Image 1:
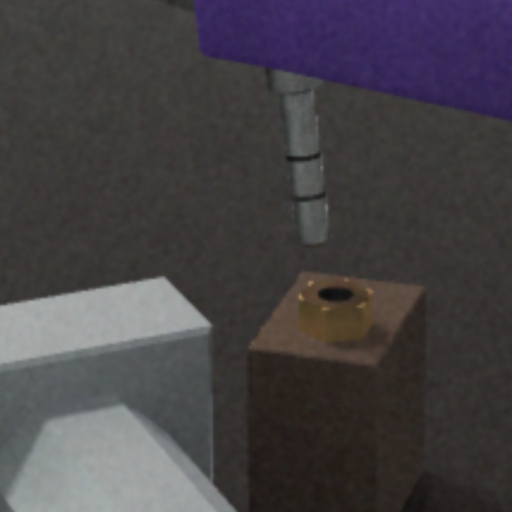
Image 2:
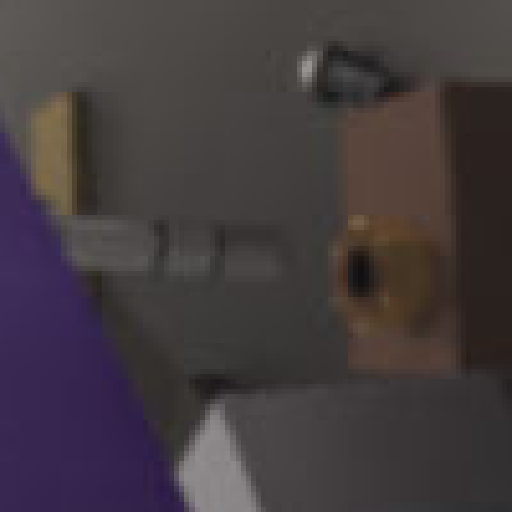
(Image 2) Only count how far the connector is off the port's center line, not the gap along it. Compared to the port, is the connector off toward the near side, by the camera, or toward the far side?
Toward the far side, 5 mm.
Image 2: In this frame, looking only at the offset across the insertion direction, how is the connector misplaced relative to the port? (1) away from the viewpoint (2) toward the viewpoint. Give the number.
1
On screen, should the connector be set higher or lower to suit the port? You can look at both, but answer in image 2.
lower
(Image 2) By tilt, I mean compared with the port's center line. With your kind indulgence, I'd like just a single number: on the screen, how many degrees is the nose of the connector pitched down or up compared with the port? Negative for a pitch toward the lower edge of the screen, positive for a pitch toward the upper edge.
-5°
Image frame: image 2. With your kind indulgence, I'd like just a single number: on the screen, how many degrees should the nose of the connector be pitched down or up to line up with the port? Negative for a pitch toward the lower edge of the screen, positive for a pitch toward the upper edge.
+5°
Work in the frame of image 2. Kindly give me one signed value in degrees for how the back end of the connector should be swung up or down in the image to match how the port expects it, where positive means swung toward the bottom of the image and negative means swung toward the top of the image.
+5°
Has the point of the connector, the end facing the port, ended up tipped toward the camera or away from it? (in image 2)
Toward the camera
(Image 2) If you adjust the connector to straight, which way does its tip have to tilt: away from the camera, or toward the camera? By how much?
Away from the camera, 9 degrees
